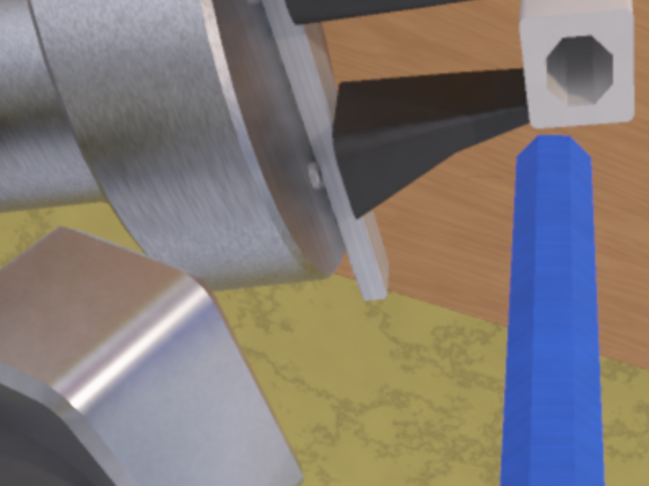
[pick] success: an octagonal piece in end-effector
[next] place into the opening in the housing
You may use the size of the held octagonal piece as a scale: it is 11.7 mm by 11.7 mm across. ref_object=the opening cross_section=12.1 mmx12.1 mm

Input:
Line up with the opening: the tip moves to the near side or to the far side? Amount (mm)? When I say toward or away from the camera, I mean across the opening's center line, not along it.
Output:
Near side, 0.2 mm
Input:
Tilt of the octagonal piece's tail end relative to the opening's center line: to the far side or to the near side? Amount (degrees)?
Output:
Near side, 2.1°
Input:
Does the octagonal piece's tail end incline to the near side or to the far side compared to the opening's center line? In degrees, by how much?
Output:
Near side, 2.1°
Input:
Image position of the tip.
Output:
[553, 171]
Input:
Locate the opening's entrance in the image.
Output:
[579, 72]
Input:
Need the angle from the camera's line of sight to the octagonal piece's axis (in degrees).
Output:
30.4°
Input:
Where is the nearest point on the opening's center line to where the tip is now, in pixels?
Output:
[582, 169]
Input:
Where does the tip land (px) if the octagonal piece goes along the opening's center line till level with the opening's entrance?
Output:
[553, 73]
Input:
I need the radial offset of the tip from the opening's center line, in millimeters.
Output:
4.5 mm
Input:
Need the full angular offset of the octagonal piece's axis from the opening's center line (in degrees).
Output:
2.1°
